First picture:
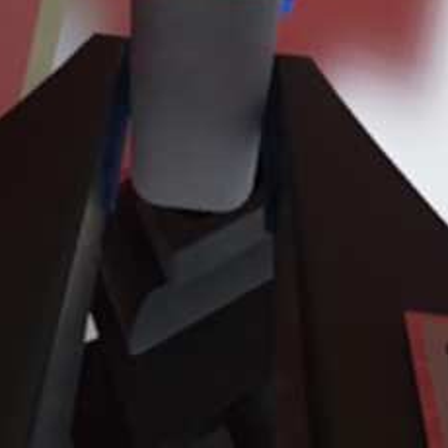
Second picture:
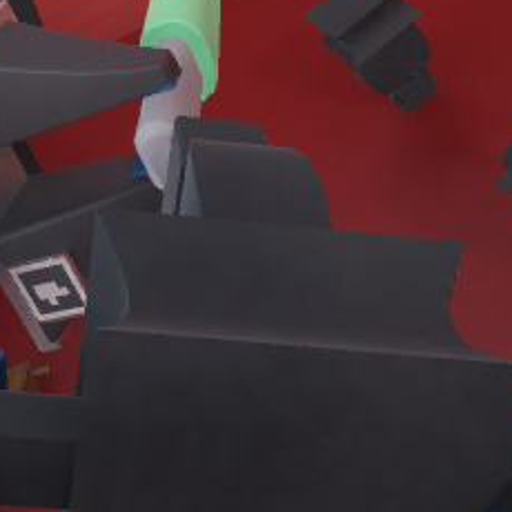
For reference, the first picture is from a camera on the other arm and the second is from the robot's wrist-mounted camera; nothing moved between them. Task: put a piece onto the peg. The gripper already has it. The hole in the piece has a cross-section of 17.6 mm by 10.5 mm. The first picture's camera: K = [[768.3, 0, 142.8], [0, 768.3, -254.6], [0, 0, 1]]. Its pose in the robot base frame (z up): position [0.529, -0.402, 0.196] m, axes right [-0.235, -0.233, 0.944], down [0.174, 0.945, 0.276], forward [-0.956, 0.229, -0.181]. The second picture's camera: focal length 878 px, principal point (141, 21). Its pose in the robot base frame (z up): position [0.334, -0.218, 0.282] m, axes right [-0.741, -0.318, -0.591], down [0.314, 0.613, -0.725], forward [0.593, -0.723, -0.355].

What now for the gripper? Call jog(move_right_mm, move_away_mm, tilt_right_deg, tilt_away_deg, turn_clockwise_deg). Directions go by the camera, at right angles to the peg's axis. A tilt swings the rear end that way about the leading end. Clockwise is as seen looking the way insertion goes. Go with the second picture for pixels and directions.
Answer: jog(-8.3, 8.9, -6, 3, -30)

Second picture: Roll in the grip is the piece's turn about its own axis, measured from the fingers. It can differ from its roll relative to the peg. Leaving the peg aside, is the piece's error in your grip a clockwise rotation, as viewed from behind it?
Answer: Yes
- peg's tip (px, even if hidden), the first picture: (190, 180)
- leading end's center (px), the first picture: (214, 173)
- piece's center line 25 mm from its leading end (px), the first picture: (206, 229)
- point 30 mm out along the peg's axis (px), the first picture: (182, 284)
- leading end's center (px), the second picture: (210, 178)
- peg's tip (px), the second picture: (164, 162)
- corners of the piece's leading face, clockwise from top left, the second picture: (174, 114), (263, 123), (243, 238), (158, 230)
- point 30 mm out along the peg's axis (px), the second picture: (151, 257)
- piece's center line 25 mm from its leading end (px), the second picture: (227, 263)
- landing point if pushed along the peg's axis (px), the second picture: (212, 126)
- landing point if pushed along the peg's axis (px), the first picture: (222, 104)

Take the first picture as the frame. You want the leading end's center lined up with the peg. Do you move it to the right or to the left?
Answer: left

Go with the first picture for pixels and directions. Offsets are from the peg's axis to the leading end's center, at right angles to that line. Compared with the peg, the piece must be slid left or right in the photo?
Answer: Left
